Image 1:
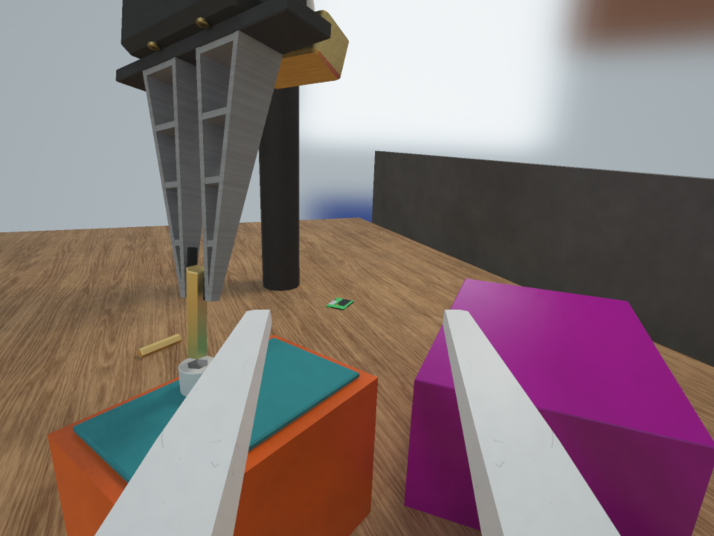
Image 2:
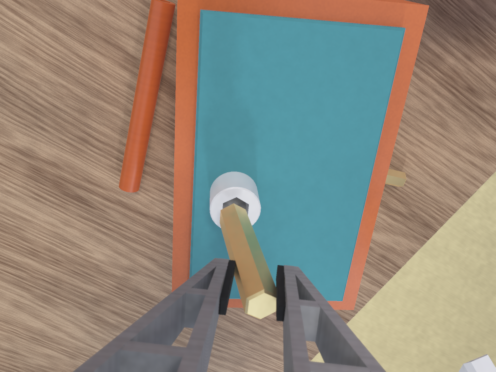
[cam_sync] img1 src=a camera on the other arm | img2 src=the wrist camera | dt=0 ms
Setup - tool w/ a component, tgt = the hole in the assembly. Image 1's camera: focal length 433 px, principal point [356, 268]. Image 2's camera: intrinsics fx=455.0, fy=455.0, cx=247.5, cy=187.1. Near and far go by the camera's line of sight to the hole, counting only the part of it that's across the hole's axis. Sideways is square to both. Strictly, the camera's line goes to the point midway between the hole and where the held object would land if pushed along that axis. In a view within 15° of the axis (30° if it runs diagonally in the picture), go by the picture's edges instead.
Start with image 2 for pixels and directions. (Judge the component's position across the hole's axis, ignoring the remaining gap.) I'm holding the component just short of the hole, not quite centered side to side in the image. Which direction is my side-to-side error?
Leftward.
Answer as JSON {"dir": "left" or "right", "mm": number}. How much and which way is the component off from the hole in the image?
{"dir": "left", "mm": 1.1}
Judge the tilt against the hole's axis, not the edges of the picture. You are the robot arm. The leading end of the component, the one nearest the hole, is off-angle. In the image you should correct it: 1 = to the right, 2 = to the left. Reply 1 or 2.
1
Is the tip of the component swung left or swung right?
It's swung left.
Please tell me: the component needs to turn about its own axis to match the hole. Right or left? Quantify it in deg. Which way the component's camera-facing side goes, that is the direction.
0 degrees
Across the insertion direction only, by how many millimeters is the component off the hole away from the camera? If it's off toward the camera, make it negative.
-0.7 mm
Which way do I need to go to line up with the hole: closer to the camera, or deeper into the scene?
Deeper into the scene.
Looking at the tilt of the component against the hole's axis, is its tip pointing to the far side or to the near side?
Near side
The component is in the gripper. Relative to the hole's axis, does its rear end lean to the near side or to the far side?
Far side
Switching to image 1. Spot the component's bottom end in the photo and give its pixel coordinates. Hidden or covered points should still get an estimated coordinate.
[196, 354]
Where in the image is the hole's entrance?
[198, 363]
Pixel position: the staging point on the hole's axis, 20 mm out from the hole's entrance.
[194, 322]
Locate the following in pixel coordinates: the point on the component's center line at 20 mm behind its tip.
[196, 315]
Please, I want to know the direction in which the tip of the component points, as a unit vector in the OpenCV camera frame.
[-0.13, 0.92, 0.36]
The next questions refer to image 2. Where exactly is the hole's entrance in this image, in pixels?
[235, 210]
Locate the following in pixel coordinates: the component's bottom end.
[232, 215]
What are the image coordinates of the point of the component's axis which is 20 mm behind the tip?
[244, 252]
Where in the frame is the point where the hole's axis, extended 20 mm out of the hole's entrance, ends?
[238, 245]
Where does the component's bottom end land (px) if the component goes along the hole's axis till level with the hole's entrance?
[231, 208]
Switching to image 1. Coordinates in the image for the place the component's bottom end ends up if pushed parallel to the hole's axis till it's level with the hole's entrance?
[197, 362]
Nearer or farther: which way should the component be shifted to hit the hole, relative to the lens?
Nearer
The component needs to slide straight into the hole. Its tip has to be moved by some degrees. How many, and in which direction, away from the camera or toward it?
7 degrees, toward the camera.
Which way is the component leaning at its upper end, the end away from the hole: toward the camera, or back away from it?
Toward the camera
